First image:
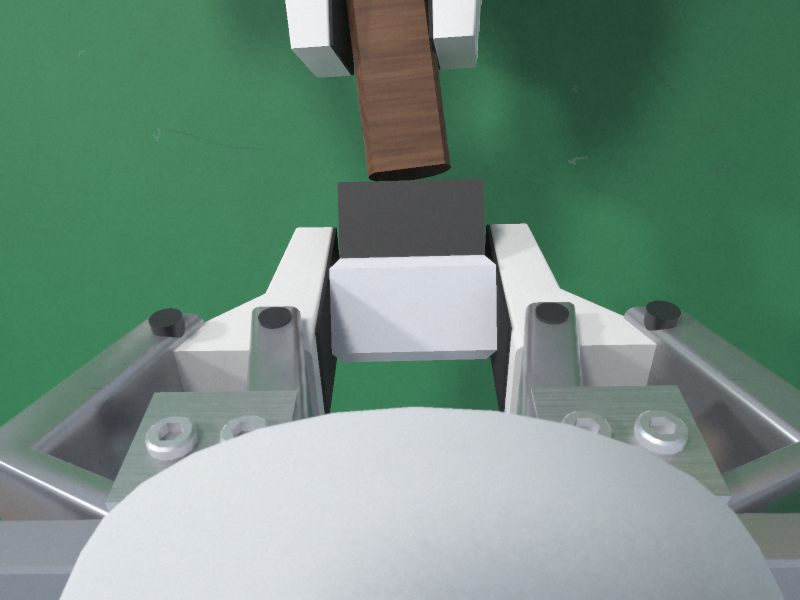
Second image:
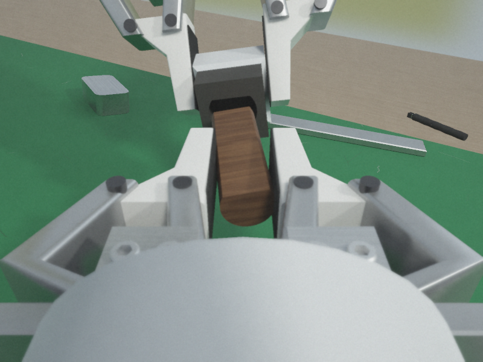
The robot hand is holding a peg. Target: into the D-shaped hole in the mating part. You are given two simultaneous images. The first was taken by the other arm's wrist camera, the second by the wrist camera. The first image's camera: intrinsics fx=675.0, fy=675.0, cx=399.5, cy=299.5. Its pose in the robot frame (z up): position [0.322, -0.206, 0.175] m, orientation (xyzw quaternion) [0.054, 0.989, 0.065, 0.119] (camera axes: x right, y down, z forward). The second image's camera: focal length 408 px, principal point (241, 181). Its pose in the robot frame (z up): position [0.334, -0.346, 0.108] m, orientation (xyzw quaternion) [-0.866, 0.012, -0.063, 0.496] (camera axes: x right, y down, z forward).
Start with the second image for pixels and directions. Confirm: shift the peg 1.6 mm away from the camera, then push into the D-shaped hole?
No. That move goes the wrong way. Swing the peg's back end 6° left, pivoting on its tip. Move the peg 1.6 mm toward the camera. Then slide it straight in.
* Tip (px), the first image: (409, 172)
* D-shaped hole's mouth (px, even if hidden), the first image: (409, 189)
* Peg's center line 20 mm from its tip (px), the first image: (395, 62)
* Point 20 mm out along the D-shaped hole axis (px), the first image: (407, 74)
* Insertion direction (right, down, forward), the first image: [0.02, 1.00, 0.04]
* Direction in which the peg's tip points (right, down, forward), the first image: [0.12, 0.99, -0.01]
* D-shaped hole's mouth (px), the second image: (232, 111)
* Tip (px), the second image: (233, 120)
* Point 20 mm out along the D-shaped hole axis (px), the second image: (231, 140)
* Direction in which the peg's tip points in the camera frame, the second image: [-0.10, -0.61, 0.79]
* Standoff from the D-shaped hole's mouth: 3.2 mm
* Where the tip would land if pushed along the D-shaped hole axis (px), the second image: (233, 116)
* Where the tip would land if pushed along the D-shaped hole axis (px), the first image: (410, 190)
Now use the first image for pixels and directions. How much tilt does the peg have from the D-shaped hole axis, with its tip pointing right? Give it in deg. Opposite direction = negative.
+6
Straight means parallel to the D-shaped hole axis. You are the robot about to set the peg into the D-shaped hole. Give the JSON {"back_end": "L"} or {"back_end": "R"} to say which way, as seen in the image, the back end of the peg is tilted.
{"back_end": "L"}
